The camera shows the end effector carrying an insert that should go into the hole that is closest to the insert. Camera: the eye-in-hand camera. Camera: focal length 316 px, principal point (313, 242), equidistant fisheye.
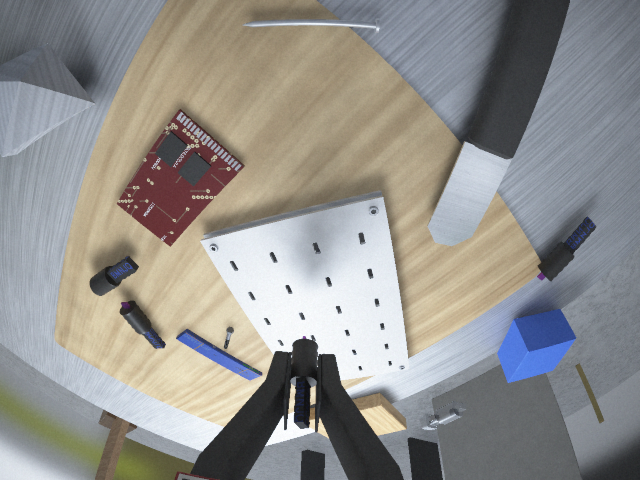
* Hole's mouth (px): (302, 316)
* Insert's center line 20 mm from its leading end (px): (304, 371)
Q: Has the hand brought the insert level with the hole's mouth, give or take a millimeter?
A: No
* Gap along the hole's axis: 19.8 mm
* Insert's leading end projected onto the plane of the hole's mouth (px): (307, 311)
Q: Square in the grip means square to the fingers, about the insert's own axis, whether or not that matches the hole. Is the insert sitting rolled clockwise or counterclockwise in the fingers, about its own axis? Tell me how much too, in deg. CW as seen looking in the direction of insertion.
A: Hard to tell from this view: somewhere between 4° clockwise and 33° counterclockwise. I'd look again from closer, or from another side.
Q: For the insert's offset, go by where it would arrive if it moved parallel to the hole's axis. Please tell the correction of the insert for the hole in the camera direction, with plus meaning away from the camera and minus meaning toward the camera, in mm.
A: +4.8 mm
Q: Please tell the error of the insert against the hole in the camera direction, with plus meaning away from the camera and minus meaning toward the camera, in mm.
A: -4.8 mm
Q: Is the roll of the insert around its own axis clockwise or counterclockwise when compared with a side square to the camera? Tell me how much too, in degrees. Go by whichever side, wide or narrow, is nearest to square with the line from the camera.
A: Can't tell exactly from this view: probably between 11° counterclockwise and 48° counterclockwise. I'd look again from closer, or from another side.
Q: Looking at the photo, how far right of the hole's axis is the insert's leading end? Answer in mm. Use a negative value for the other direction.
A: 2.8
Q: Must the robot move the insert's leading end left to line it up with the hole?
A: Yes
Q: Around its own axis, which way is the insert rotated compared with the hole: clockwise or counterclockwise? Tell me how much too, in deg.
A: Unclear from this view: somewhere between 5° clockwise and 31° counterclockwise. A closer look or another angle would help.
